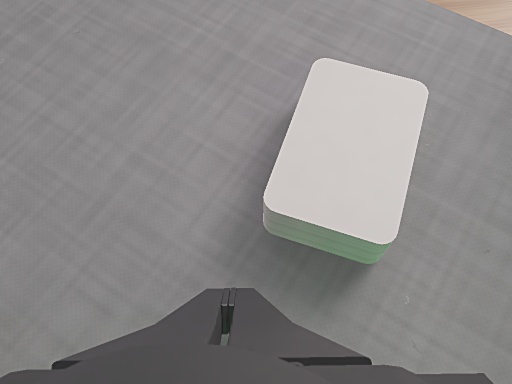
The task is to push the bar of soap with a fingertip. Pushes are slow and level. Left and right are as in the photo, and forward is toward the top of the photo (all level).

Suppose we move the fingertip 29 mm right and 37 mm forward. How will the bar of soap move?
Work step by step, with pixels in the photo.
The push goes from (230, 301) to (304, 208).
In the photo, it goes mostly up.
The center of mass is at (345, 156).
The push's line passes through the center of mass.
Pushing up, through the center of mass, slides it with almost no turn.
Answer: It slides along with almost no turn.
